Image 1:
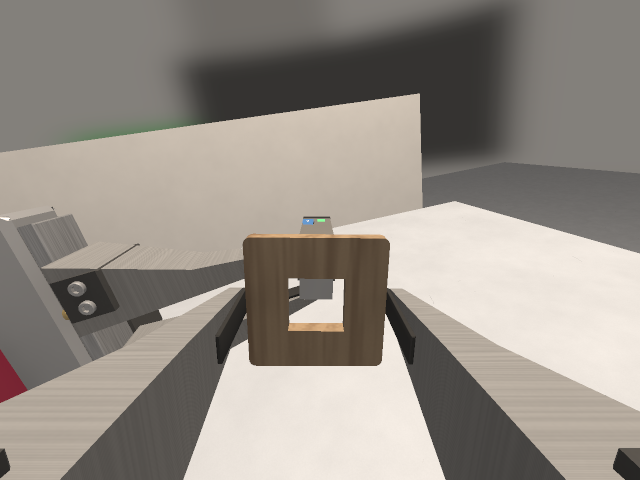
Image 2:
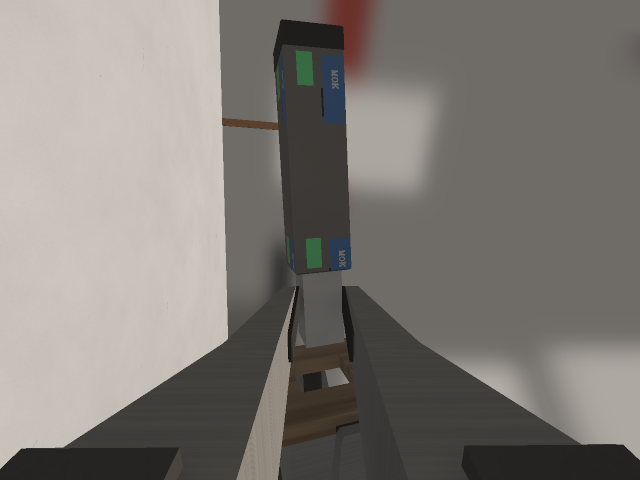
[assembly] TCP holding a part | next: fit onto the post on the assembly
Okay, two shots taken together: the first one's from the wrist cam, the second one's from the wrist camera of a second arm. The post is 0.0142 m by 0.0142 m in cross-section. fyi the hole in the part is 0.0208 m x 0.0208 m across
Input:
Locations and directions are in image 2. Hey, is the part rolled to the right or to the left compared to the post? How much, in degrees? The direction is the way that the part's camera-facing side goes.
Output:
0 degrees
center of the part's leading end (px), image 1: [316, 298]
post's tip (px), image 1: [316, 284]
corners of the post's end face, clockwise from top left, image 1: [299, 268], [333, 268], [332, 299], [299, 299]
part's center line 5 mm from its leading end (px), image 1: [316, 304]
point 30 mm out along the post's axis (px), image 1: [316, 319]
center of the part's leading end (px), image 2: [322, 371]
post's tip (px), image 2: [320, 337]
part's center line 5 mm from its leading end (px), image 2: [322, 383]
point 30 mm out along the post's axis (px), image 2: [324, 409]
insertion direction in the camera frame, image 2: [-0.05, -0.99, -0.11]
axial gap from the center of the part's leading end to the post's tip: 14 mm
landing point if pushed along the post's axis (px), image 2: [320, 337]
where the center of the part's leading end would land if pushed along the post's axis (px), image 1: [316, 284]
